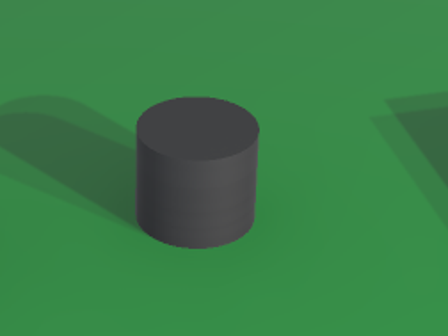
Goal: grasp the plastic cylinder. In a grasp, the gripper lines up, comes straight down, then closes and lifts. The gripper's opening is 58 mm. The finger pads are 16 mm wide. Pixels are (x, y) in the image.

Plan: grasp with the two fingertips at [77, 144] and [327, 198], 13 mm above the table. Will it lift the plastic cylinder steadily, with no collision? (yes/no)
yes
